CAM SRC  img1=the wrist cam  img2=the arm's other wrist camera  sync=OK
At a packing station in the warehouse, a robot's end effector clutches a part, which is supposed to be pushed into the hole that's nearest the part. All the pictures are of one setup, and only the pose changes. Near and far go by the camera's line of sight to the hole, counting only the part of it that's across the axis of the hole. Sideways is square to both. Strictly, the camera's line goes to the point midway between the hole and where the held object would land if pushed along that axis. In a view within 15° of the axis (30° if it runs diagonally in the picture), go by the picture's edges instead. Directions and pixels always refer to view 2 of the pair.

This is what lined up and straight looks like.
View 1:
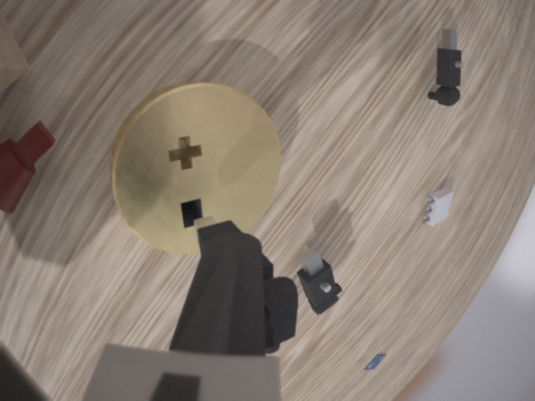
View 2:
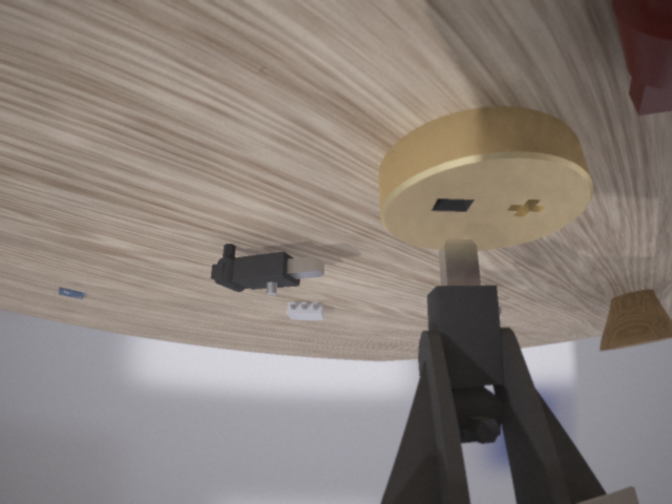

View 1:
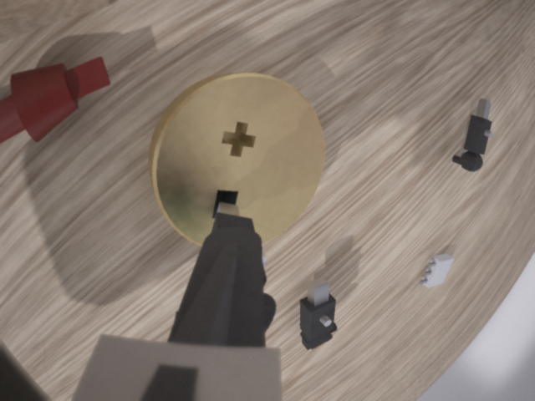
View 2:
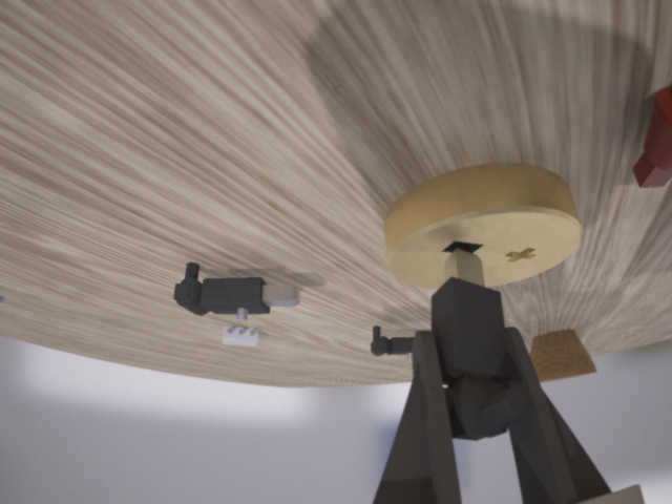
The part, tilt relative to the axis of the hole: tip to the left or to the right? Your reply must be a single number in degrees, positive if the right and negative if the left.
2
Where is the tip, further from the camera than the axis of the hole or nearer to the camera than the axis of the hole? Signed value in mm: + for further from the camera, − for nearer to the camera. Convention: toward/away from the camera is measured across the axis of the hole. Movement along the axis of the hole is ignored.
-1
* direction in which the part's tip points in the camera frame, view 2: [0.12, -0.77, 0.63]
